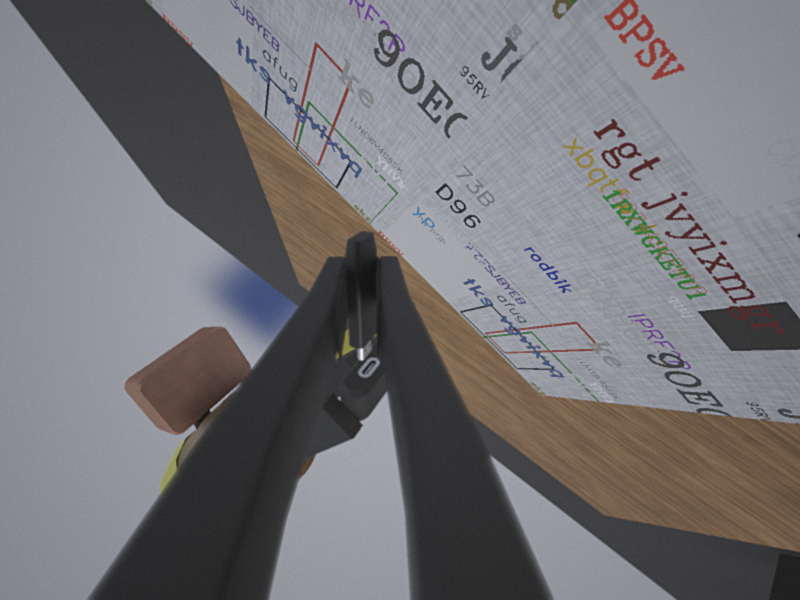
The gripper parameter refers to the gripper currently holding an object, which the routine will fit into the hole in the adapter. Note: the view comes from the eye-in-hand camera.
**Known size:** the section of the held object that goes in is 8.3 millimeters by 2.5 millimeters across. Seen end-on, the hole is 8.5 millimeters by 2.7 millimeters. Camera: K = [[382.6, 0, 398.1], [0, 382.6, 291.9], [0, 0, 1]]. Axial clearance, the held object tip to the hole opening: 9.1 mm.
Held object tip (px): (364, 354)
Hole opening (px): (369, 367)
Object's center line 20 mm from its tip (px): (363, 306)
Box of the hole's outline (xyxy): [361, 360, 376, 374]
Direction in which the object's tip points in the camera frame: [-0.01, 0.90, 0.43]
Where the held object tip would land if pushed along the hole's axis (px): (365, 371)
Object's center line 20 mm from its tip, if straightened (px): (363, 312)
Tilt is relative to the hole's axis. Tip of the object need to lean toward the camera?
No
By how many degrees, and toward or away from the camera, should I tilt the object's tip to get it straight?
11 degrees, away from the camera.
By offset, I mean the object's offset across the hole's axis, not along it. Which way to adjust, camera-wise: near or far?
Far.
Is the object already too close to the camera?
Yes
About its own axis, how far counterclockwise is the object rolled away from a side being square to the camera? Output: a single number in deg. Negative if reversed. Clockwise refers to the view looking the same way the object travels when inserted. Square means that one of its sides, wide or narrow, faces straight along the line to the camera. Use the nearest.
-27
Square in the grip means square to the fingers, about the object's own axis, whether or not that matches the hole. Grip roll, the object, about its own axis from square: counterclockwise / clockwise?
Clockwise
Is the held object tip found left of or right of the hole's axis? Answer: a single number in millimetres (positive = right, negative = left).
-2
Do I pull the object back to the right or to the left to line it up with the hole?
right
